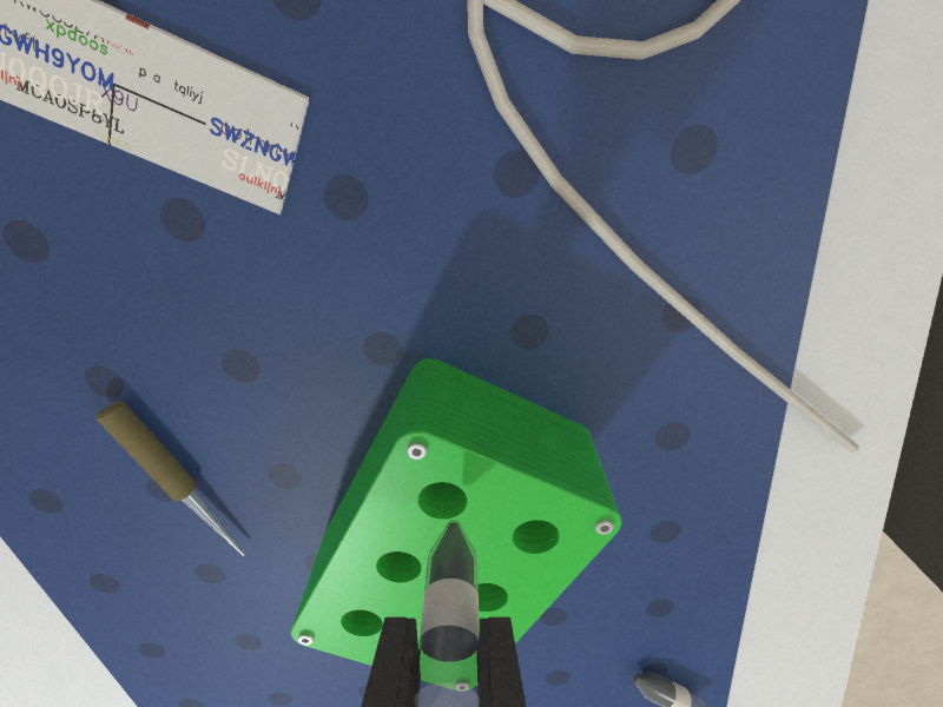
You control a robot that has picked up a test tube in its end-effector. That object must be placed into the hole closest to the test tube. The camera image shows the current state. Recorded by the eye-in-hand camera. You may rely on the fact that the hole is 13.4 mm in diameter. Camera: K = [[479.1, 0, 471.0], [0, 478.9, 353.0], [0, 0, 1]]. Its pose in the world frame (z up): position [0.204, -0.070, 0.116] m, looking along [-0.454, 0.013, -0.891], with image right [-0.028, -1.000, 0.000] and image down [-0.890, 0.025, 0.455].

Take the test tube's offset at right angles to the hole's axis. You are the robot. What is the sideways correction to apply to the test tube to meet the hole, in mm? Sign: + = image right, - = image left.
-3.4 mm
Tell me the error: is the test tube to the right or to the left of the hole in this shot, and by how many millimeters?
To the right, 3.4 millimeters
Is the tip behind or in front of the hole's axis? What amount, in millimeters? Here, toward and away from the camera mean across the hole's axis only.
behind, 0.7 mm
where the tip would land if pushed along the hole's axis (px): [454, 503]
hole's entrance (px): [442, 501]
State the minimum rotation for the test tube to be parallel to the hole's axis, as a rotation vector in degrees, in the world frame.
[0, 0, 0]
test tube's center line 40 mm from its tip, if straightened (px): [447, 691]
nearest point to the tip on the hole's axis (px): [441, 520]
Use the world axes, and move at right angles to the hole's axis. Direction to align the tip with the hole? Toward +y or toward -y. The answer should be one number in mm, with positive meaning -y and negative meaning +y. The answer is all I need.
-3.3
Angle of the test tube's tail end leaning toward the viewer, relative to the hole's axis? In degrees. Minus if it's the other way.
0
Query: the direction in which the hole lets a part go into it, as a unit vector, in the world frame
[0.00, 0.00, -1.00]
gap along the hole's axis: 6.9 mm
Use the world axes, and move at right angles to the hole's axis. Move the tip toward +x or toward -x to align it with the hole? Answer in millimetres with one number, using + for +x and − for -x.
1.0
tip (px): [454, 523]
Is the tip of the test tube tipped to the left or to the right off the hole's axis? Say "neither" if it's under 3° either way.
neither
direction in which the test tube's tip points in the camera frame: [0.00, -0.46, 0.89]
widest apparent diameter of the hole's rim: 50 px
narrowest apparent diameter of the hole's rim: 37 px
